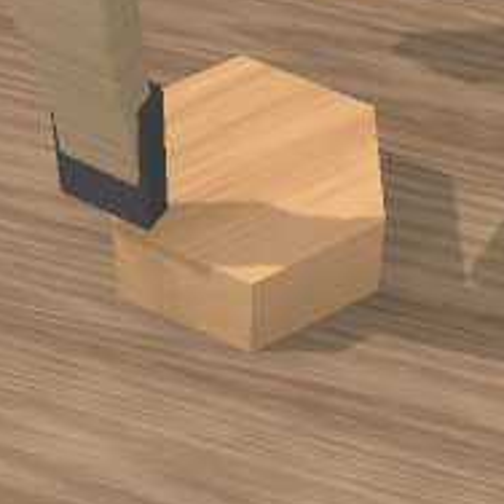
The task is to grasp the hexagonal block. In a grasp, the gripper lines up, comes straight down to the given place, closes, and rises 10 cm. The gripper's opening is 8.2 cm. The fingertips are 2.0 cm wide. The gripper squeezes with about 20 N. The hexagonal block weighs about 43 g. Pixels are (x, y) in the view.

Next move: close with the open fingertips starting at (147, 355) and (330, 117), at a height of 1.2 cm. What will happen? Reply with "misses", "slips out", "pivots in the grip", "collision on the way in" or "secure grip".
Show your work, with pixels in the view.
Way in: clear.
The fingers overlap it by 1.2 cm from their tips.
Width at the pads: 5.9 cm
Once gripped, the pads press on it head-on.
Weight: about 43 g
Center of mass: (246, 201), 0.4 cm horizontally from the middle of where it's gripped
The pads can hold that.
Answer: secure grip
